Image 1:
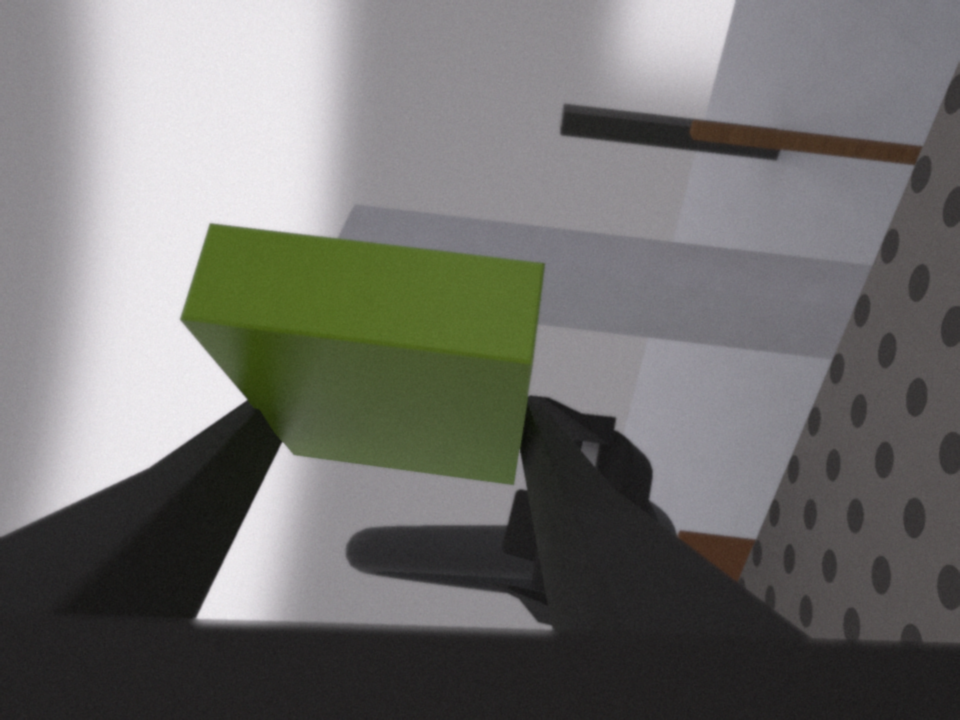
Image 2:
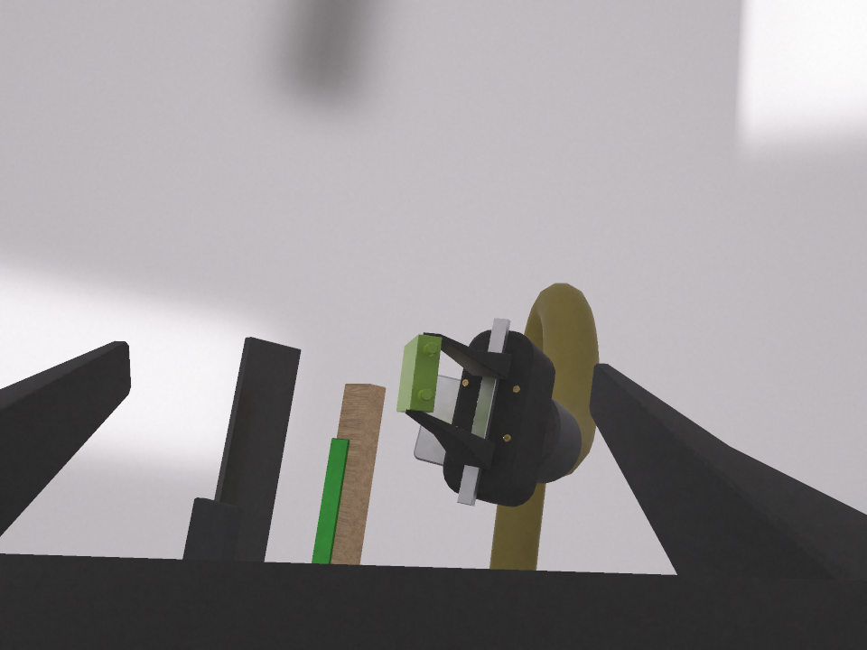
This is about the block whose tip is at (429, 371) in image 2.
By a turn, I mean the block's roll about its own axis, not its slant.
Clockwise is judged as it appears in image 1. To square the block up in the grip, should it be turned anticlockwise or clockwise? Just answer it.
Anticlockwise
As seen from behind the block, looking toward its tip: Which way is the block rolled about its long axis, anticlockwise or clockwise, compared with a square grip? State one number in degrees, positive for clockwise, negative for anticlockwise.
6
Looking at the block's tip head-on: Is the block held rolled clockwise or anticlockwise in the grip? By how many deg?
Anticlockwise, 6°
